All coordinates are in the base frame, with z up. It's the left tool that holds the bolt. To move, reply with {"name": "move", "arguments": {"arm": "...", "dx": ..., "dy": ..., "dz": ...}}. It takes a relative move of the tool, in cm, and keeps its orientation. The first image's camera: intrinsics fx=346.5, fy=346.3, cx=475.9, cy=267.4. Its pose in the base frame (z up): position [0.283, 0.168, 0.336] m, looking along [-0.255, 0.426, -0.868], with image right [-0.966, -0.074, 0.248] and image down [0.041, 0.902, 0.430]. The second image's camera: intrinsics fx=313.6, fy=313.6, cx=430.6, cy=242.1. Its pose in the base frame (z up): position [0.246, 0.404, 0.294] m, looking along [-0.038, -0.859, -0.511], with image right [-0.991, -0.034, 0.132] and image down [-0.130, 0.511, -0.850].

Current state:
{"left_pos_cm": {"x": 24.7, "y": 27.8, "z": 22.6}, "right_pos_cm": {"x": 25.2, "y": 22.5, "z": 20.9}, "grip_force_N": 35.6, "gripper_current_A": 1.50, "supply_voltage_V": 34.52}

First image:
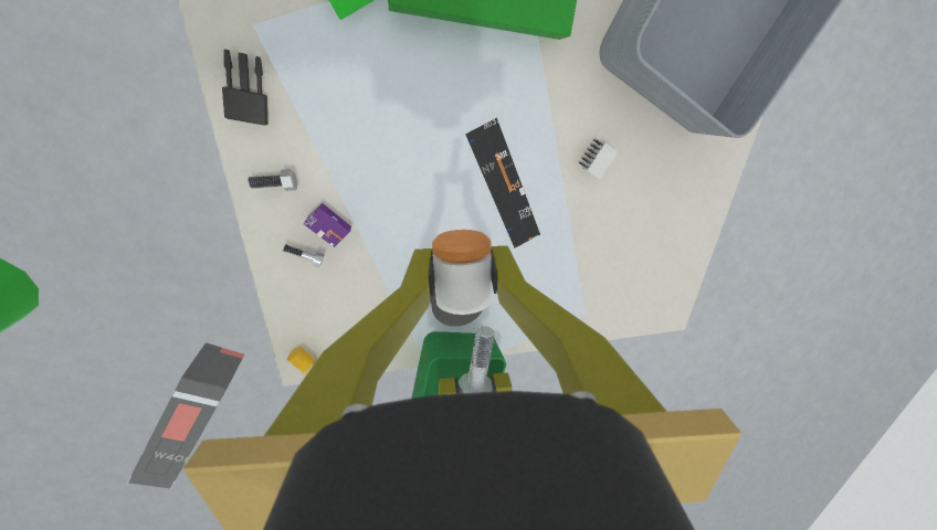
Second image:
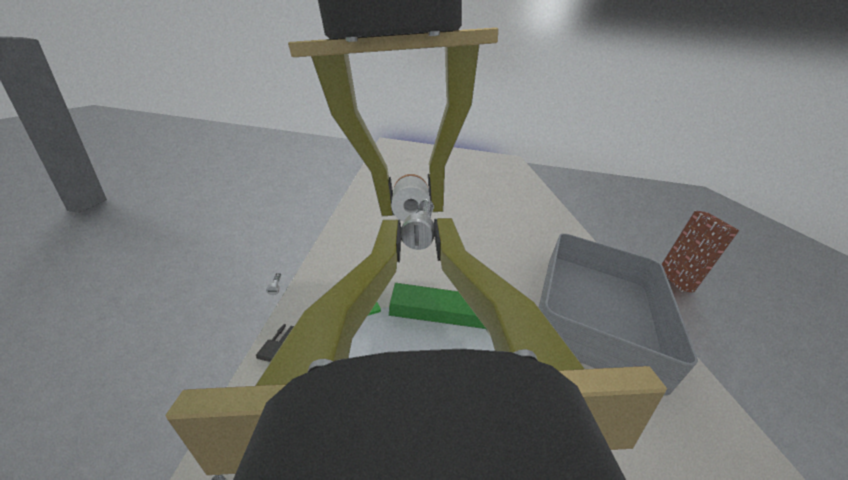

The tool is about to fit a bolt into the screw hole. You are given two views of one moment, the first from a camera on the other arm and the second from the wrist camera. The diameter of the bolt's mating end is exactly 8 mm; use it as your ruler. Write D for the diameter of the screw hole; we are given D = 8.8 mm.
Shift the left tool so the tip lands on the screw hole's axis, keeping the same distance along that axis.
{"name": "move", "arguments": {"arm": "left", "dx": 0.7, "dy": 0.1, "dz": -0.6}}
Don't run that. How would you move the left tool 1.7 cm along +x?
{"name": "move", "arguments": {"arm": "left", "dx": 1.7, "dy": 0.0, "dz": 0.0}}
